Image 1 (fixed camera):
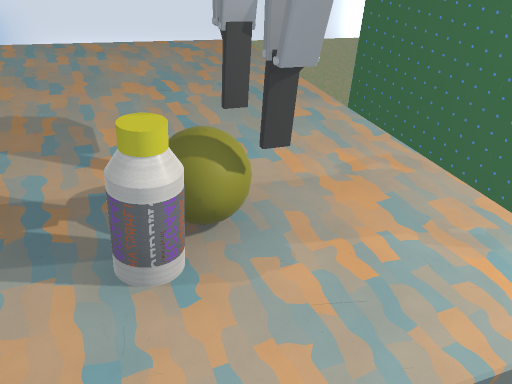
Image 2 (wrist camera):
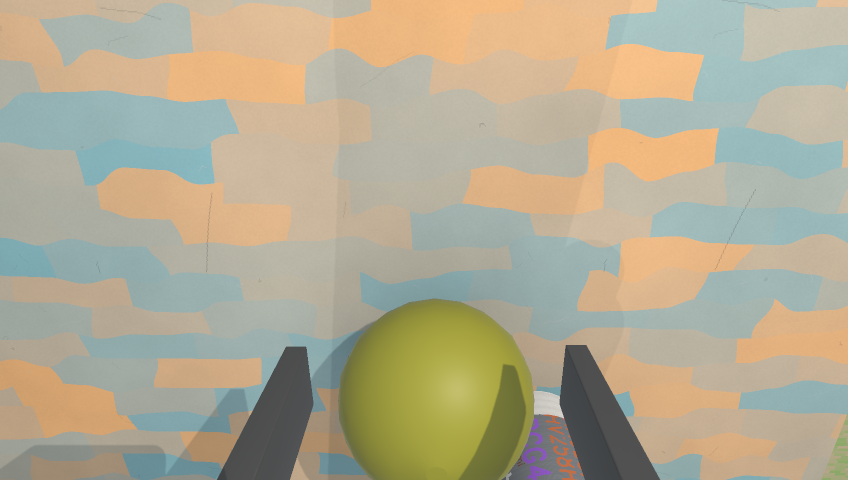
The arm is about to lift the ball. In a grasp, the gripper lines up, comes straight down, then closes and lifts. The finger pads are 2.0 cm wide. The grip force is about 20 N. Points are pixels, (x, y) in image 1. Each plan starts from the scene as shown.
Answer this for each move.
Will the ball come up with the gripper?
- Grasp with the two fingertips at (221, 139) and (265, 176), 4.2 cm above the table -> No
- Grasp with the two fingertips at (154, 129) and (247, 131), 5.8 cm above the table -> No
